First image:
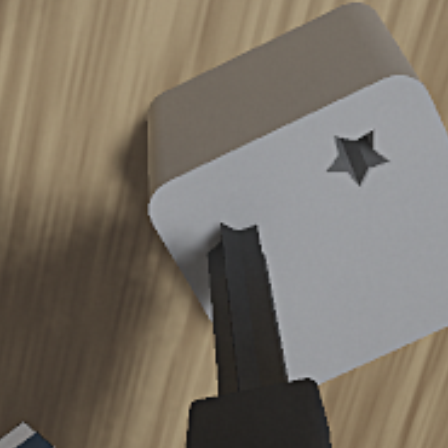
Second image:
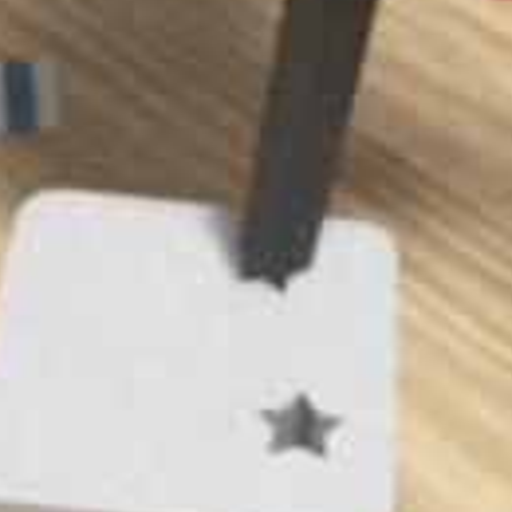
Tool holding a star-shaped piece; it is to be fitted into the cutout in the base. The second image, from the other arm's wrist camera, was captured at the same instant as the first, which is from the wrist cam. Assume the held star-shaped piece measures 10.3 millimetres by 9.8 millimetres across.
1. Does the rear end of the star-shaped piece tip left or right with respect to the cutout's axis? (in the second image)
Right
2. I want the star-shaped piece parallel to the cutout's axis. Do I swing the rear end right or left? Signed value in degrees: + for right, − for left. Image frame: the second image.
-4
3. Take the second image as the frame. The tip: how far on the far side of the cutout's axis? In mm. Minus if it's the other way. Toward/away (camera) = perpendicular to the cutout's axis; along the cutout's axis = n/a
25
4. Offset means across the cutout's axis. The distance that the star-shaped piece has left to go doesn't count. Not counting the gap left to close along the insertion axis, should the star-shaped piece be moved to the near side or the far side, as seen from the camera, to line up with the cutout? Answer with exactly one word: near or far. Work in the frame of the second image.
near
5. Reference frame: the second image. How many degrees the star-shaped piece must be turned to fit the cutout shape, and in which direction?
12° counterclockwise
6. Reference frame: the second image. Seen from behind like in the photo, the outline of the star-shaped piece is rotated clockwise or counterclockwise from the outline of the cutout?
clockwise
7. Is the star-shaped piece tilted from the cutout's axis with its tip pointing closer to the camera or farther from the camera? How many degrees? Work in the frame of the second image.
0 deg
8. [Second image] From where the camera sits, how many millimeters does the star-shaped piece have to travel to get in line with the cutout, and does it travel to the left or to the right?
7 mm, to the right
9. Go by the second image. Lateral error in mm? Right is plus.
-7 mm
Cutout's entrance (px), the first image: x=356, y=158
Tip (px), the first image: x=237, y=245
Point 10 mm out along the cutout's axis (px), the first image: x=368, y=185
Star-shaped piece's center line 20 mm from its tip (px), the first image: x=244, y=303
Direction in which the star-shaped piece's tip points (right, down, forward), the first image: [-0.06, -0.31, 0.95]
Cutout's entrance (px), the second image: x=299, y=424
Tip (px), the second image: x=270, y=267
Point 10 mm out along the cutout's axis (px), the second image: x=308, y=370
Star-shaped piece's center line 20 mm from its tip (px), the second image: x=296, y=150
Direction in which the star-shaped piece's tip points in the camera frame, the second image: [-0.11, 0.58, 0.81]
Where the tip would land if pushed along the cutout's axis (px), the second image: x=270, y=269
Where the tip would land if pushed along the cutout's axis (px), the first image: x=236, y=244
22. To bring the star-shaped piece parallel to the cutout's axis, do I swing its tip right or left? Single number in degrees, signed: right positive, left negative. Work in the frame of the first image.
0
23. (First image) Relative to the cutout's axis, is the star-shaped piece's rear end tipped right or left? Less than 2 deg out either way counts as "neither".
neither
